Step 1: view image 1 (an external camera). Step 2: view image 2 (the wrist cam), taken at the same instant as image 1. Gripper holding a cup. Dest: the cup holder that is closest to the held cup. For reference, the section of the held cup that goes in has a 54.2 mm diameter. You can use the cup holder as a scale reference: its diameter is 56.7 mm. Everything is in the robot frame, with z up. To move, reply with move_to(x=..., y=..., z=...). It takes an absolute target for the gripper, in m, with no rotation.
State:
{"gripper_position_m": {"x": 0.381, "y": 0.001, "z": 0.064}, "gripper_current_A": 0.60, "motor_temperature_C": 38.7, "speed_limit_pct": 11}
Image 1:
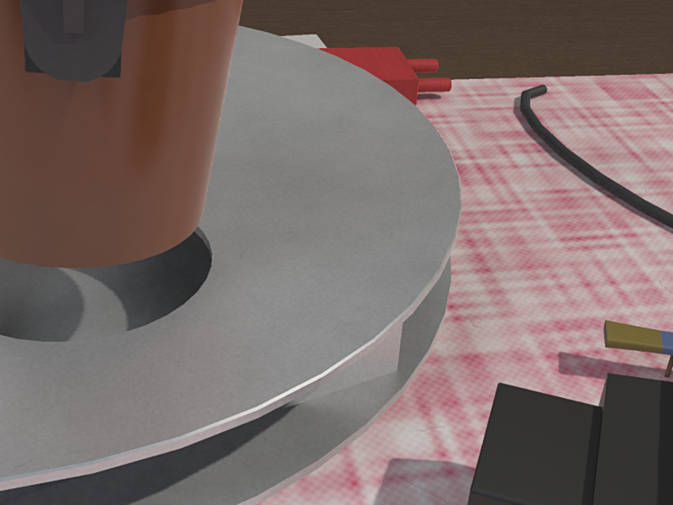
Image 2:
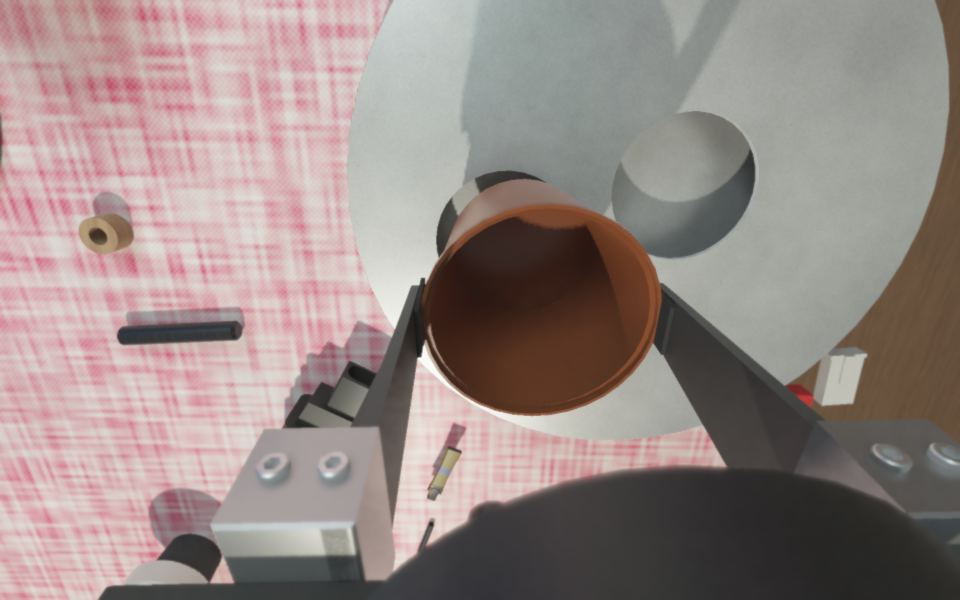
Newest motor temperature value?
38.7 C
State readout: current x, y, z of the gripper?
{"x": 0.381, "y": 0.001, "z": 0.064}
